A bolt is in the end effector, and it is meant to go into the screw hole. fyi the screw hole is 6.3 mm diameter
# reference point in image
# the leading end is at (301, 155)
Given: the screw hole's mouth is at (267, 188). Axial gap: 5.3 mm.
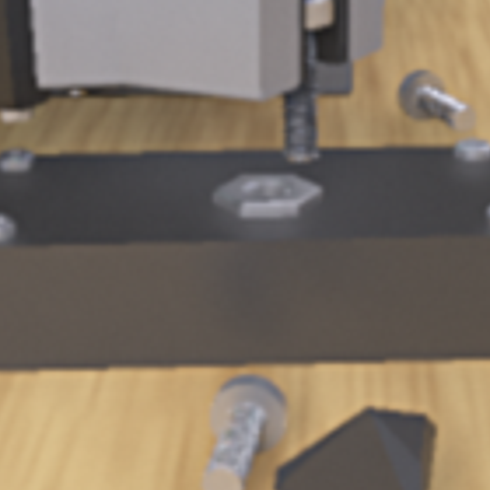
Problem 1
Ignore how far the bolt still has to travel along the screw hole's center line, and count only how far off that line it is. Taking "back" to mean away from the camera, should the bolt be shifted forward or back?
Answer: back
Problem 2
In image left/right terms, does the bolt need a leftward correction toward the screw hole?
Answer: Yes
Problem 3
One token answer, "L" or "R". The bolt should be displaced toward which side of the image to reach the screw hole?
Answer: L
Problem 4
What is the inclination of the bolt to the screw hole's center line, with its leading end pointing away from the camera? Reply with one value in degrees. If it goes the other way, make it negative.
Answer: -1
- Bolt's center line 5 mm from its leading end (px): (300, 119)
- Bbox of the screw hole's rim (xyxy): [245, 181, 290, 195]
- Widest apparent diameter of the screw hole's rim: 44 px
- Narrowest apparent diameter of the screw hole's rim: 14 px
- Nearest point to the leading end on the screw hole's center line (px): (267, 150)
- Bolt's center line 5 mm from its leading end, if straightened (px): (301, 119)
